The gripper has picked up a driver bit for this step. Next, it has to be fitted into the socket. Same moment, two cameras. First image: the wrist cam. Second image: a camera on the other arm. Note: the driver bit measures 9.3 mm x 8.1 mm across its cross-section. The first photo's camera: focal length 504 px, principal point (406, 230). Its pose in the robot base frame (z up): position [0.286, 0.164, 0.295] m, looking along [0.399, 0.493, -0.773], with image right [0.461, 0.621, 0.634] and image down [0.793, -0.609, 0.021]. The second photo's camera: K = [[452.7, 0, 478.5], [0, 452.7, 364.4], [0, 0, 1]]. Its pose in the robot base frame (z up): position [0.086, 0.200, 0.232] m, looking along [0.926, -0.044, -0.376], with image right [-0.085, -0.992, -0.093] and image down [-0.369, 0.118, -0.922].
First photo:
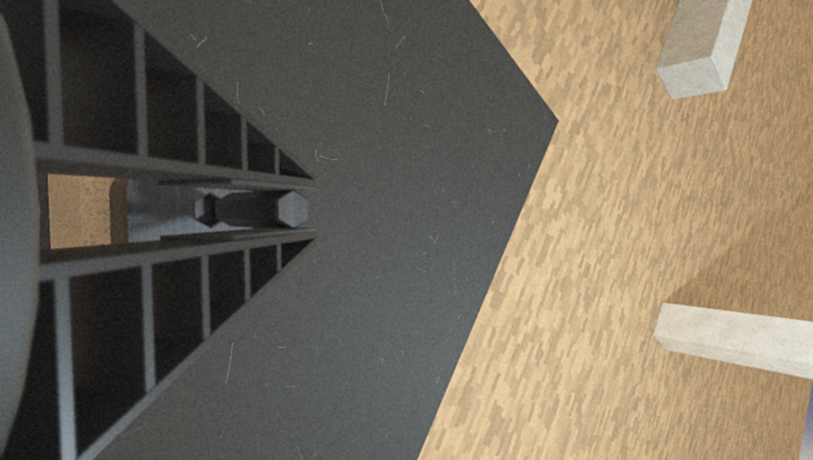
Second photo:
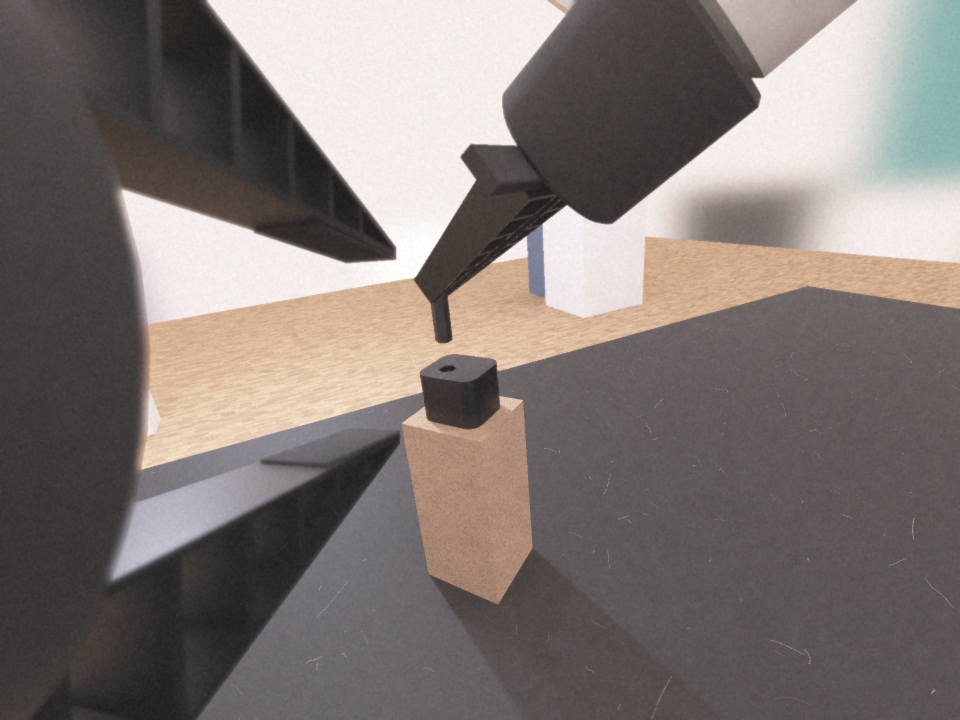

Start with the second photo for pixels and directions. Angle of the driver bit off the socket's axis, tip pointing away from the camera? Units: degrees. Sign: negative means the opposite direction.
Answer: 0

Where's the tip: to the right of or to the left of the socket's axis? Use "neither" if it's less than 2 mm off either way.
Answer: neither
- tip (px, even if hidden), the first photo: (229, 209)
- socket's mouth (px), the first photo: (210, 210)
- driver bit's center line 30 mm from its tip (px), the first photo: (275, 209)
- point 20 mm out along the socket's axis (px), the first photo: (235, 209)
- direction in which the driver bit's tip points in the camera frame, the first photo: [-0.63, -0.03, 0.77]
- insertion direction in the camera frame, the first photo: [-0.63, -0.02, 0.77]
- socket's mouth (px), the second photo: (447, 368)
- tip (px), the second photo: (444, 341)
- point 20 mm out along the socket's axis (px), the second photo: (443, 333)
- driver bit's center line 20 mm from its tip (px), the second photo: (439, 304)
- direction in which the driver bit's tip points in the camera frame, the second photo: [0.09, 0.92, 0.37]
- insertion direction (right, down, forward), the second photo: [0.09, 0.92, 0.38]
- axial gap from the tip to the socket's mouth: 15.6 mm
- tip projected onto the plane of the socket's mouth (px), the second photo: (447, 368)
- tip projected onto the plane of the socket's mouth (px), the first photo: (210, 210)
